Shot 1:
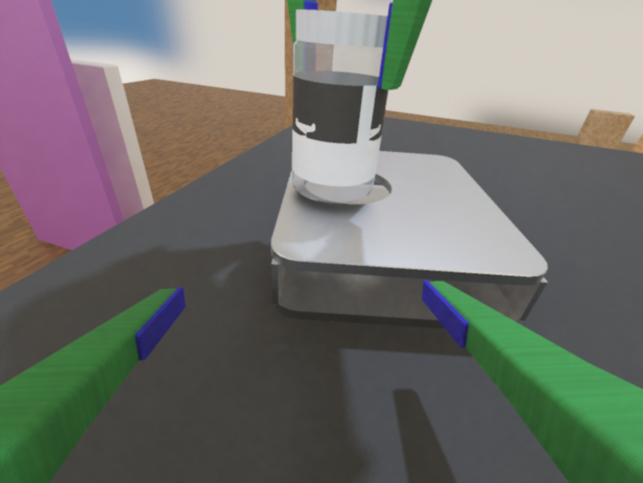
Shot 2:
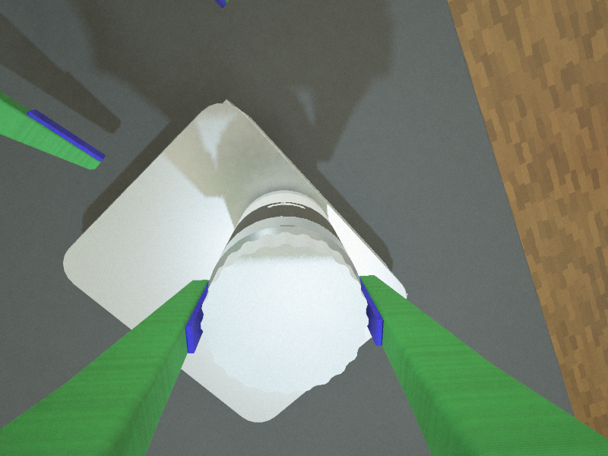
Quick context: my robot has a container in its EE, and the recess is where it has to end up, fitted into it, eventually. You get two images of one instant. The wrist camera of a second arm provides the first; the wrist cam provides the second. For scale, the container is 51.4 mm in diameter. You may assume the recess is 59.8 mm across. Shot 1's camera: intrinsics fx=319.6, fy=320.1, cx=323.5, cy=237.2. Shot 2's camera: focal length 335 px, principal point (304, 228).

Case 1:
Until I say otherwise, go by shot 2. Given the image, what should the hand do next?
Shift the container 16 mm away from the viewer. Then push it straight in.
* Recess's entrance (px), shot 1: (347, 183)
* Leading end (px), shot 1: (332, 186)
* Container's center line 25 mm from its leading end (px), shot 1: (335, 147)
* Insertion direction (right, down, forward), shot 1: [-0.06, 0.83, 0.55]
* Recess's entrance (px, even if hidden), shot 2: (285, 261)
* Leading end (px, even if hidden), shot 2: (284, 236)
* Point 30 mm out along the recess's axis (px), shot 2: (286, 283)
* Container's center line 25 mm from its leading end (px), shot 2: (284, 250)
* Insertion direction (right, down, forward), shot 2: [-0.06, -0.26, 0.96]
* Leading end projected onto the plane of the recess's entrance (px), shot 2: (284, 234)
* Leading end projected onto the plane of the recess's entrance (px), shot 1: (331, 190)

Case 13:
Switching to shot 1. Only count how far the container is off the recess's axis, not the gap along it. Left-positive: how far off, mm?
10 mm

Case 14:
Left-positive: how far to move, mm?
-10 mm

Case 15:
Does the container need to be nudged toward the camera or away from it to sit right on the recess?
Away from it

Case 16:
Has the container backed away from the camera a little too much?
No
